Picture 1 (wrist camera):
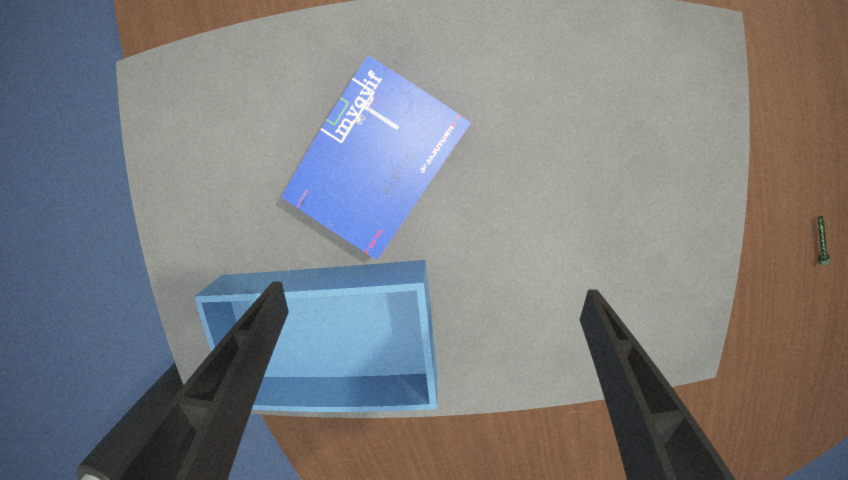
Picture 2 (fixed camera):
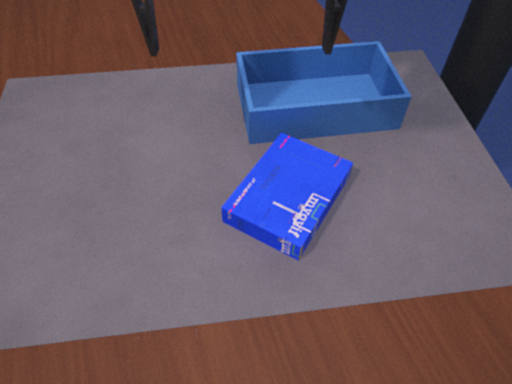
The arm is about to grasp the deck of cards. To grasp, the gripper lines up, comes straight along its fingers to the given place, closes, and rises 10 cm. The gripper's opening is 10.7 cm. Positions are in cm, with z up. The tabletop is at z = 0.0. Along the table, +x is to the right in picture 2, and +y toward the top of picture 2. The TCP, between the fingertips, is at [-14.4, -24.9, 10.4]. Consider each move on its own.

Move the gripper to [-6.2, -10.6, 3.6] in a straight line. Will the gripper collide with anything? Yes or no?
No

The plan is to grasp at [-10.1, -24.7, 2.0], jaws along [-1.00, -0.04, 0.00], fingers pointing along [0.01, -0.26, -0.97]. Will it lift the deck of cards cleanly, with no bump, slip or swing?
No

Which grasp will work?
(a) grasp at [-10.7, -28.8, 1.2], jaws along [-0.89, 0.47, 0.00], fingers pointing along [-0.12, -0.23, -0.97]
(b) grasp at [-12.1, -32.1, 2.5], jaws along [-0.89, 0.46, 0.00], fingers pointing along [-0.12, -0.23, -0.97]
(a)

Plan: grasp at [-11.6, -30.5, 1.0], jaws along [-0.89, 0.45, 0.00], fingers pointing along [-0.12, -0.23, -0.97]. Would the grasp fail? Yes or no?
No

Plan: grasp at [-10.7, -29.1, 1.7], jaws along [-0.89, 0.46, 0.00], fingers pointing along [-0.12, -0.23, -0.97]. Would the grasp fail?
No

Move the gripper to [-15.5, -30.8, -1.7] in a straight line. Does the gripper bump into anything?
Yes
